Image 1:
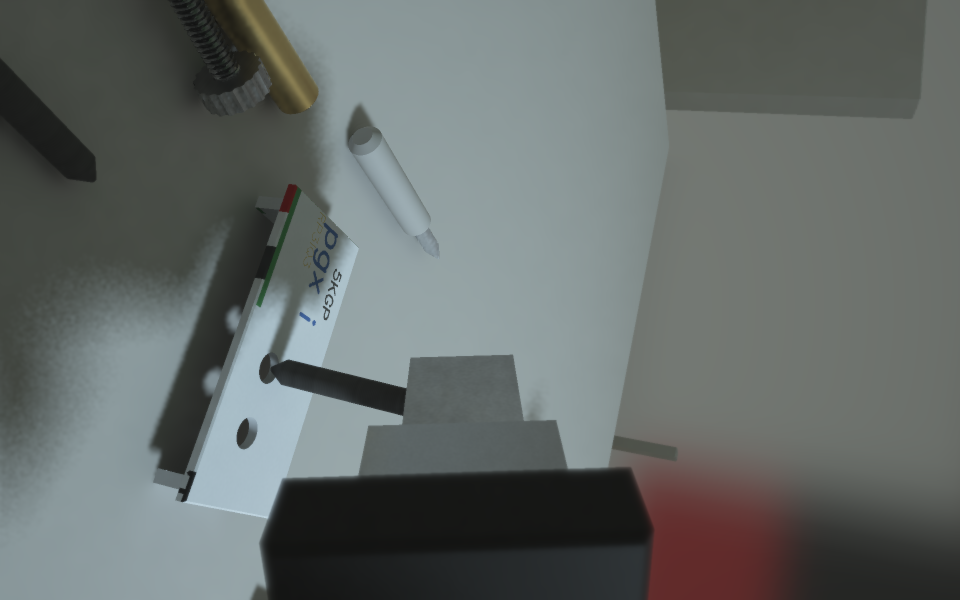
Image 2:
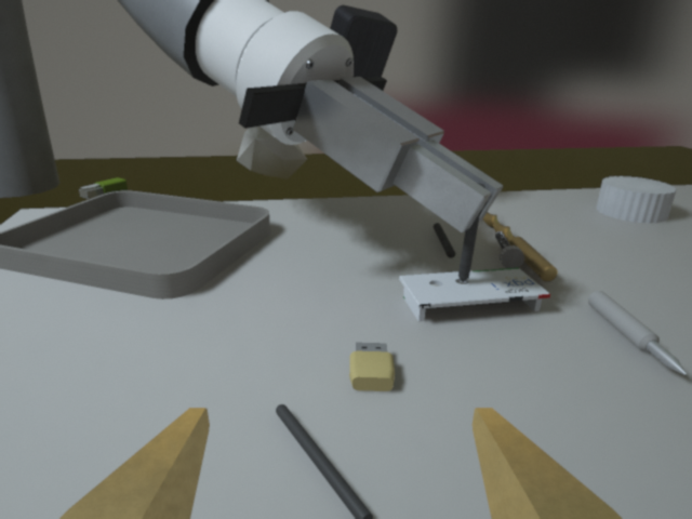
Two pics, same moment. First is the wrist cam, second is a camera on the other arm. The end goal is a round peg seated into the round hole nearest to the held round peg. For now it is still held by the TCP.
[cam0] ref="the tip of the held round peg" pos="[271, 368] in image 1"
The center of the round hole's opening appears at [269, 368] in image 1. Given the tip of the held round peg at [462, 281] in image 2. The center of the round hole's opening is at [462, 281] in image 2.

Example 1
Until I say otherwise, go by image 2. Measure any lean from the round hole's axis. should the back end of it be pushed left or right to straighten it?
left

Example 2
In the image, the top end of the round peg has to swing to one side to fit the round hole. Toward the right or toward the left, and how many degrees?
Toward the left, 2°

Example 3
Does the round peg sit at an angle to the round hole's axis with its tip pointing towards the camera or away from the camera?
Away

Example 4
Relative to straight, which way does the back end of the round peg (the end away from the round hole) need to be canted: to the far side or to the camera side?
Far side
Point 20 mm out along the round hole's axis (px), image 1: [346, 382]
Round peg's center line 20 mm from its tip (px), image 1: [352, 389]
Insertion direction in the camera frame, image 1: [-0.93, -0.13, 0.34]
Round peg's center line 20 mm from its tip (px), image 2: [468, 249]
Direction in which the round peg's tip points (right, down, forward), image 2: [-0.01, 0.85, 0.53]
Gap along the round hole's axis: 0 mm
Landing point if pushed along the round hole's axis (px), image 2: [462, 281]
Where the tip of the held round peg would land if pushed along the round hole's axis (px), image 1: [271, 368]
